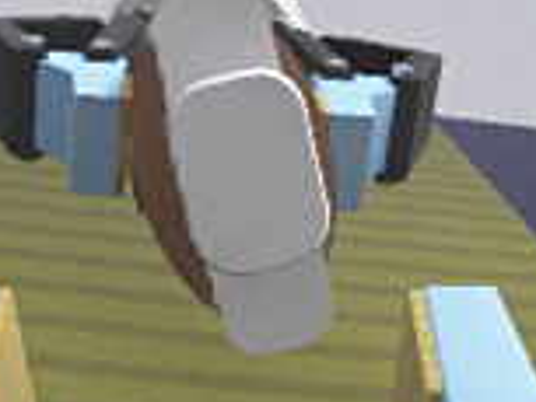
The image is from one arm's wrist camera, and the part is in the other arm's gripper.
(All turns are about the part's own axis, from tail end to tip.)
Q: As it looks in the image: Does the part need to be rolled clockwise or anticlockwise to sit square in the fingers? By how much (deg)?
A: 18° clockwise
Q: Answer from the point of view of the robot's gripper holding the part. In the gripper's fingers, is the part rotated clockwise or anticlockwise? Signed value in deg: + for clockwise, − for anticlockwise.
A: +18
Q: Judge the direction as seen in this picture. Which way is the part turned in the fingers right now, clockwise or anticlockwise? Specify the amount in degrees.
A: 18° anticlockwise
